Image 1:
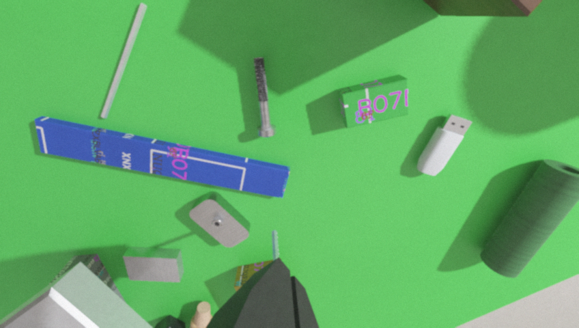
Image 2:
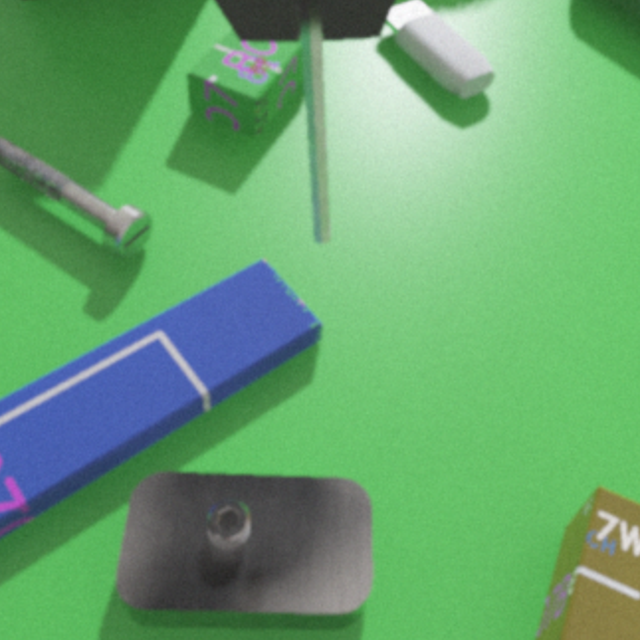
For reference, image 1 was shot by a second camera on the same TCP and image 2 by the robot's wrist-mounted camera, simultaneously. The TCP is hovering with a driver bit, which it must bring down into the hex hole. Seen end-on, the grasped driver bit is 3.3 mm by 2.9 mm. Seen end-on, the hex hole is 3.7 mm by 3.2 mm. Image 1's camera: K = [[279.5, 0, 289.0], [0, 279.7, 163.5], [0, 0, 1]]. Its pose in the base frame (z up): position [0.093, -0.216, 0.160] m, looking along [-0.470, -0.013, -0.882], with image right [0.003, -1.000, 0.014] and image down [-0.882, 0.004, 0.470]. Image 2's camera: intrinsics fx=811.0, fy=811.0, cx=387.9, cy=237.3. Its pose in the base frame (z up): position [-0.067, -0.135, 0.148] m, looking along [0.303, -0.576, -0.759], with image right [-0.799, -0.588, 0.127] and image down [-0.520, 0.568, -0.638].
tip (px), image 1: (274, 232)
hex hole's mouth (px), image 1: (216, 224)
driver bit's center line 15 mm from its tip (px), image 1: (275, 247)
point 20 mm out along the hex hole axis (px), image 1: (209, 246)
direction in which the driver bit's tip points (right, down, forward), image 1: [-0.09, -0.29, 0.95]
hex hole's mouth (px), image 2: (228, 518)
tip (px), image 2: (322, 239)
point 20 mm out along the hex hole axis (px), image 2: (225, 467)
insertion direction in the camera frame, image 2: [-0.13, 0.64, 0.76]
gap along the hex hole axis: 25 mm
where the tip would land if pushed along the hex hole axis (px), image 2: (314, 319)
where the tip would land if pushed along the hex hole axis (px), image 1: (275, 206)

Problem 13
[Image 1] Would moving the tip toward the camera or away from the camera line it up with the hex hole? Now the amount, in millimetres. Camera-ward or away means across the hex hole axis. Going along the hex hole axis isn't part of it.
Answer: away, 23 mm

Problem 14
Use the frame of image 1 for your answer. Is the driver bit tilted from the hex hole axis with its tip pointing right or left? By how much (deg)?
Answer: left, 2°

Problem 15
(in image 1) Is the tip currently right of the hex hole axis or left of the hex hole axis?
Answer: right

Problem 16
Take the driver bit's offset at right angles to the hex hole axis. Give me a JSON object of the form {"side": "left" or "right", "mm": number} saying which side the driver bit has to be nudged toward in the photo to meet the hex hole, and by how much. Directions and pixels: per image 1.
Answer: {"side": "left", "mm": 35}

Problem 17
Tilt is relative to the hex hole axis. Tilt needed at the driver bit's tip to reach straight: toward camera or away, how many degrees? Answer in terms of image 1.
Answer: Toward, 12°
